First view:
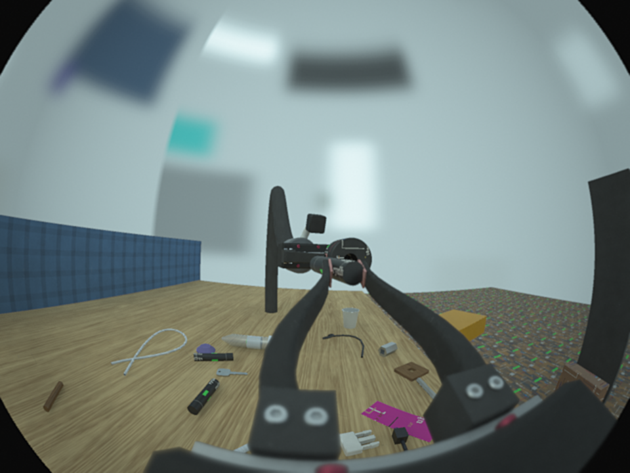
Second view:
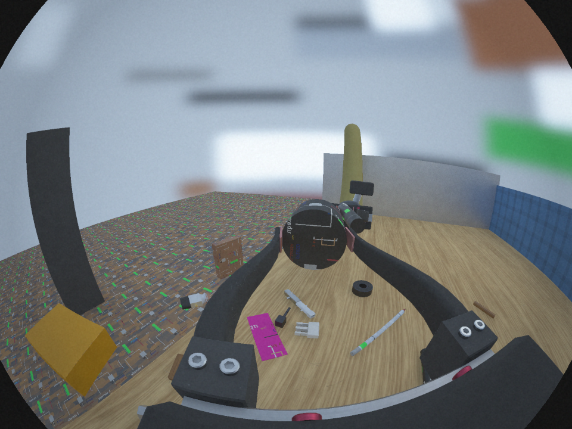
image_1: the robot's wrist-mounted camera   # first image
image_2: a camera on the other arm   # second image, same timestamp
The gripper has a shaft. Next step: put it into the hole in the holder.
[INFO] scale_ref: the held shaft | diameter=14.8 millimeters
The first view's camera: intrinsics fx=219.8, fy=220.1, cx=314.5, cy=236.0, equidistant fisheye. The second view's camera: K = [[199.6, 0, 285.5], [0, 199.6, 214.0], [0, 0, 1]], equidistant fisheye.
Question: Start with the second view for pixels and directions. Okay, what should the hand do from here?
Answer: Swing the shaft's back end 8° to the right, pivoting on its tip. Shift the shaft 34 mm to the left and 10 mm nearer to the camera. Then slide it straight in.
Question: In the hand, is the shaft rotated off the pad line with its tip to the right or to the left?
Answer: right
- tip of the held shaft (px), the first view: [318, 264]
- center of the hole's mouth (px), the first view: [350, 260]
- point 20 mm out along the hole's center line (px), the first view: [357, 261]
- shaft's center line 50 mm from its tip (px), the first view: [340, 270]
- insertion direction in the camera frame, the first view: [-0.16, 0.07, 0.99]
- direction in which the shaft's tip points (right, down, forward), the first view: [-0.29, 0.04, 0.96]
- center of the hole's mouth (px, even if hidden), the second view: [318, 226]
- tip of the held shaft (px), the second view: [357, 226]
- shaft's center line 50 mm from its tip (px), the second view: [346, 212]
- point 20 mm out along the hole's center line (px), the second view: [320, 219]
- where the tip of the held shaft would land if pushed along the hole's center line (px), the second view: [360, 232]
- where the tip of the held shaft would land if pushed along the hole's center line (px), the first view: [315, 263]
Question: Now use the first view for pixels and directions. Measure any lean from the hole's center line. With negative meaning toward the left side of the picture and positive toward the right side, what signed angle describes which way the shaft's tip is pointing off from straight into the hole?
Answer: -8°
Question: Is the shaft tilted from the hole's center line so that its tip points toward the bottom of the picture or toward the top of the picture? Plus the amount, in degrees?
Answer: up, 1°
